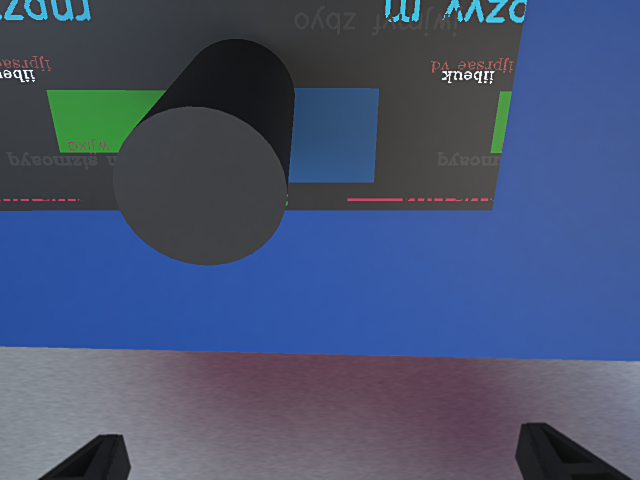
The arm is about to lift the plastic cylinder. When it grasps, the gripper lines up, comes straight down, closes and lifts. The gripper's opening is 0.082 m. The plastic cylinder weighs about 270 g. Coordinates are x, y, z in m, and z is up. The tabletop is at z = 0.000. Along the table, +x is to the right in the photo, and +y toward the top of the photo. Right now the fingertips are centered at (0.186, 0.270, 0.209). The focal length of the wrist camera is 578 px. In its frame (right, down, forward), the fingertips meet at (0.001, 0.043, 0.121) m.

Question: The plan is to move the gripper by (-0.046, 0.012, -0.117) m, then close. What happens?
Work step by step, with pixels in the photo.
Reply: Open fingertips: (86, 182) and (304, 176)
Their height above the table: 0.092 m
Way in: clear.
The fingers overlap it by 0.027 m from their tips.
Width at the pads: 0.056 m
Once gripped, the pads press on it head-on.
Weight: about 270 g
Center of mass: (224, 134), 0.007 m horizontally from the middle of where it's gripped
The pads can hold that.
Answer: It's held firmly, and lifts cleanly.
